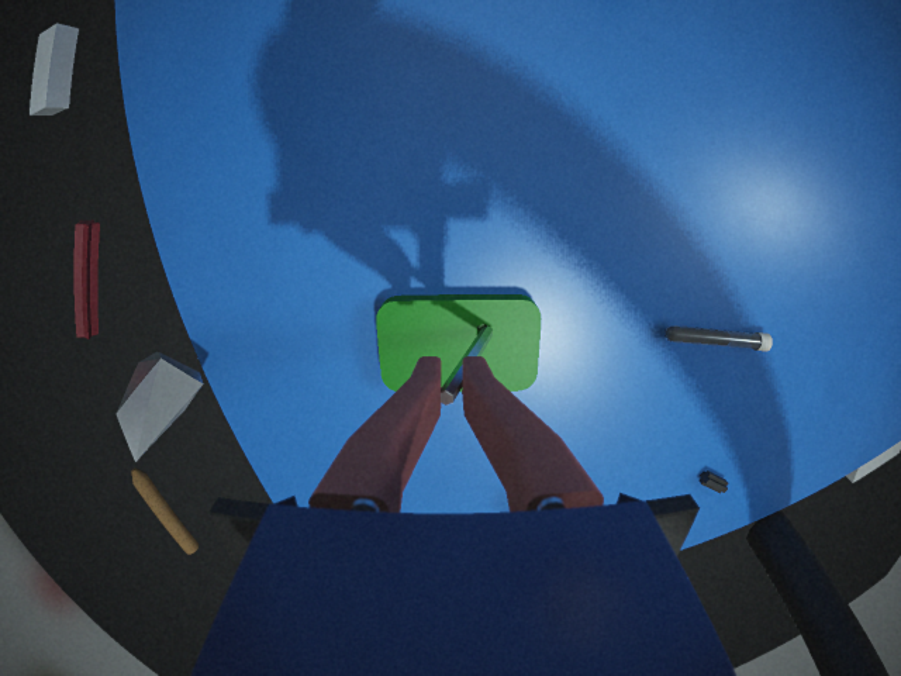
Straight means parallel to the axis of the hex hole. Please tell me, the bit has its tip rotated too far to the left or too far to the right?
Too far to the right.

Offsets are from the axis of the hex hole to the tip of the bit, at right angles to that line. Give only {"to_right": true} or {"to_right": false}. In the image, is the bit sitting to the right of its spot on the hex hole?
{"to_right": true}
